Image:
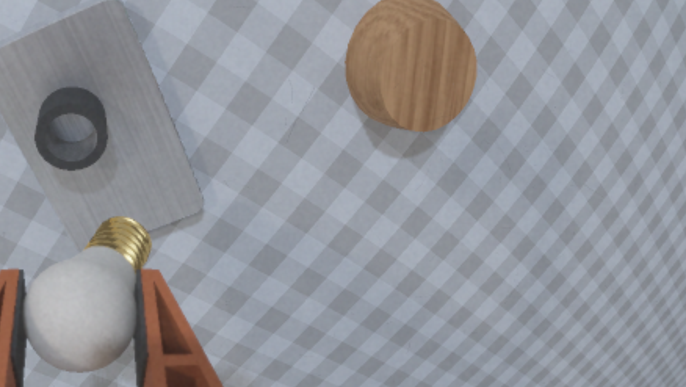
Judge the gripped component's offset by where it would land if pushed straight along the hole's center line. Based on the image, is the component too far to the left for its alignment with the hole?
No
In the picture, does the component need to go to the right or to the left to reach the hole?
It needs to go to the left.
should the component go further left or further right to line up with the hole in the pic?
further left
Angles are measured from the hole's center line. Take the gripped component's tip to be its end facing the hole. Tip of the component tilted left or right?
Right
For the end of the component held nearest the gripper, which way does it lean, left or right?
left
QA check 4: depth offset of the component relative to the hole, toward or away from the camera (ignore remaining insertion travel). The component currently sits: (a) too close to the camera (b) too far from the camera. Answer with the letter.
b
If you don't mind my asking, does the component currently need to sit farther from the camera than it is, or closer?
closer
